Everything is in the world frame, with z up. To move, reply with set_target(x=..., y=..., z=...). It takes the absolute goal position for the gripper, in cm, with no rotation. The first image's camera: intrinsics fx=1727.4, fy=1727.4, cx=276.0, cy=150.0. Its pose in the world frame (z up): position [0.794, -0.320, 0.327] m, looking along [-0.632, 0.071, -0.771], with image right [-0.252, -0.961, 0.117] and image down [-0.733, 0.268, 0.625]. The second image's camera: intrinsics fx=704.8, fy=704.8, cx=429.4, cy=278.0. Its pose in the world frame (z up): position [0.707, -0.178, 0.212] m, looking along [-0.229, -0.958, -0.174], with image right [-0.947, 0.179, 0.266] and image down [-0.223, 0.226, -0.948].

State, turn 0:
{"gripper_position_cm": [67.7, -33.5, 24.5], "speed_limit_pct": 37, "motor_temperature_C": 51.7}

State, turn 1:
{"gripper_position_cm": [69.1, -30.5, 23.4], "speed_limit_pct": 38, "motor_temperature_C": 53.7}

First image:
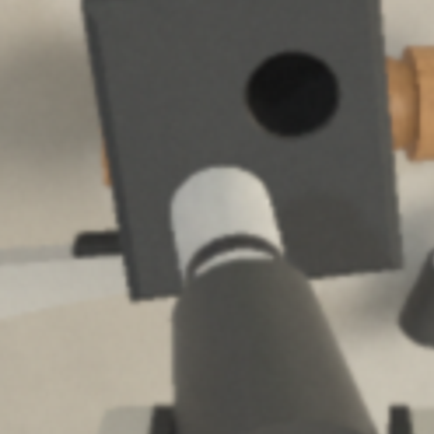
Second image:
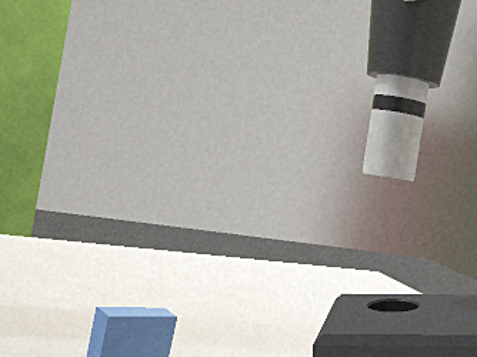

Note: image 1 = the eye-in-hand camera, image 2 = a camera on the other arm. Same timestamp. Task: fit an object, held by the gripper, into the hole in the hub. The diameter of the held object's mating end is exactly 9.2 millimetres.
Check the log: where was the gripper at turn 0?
[67.7, -33.5, 24.5]
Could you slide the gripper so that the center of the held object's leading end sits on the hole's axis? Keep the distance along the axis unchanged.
set_target(x=68.9, y=-31.3, z=23.4)
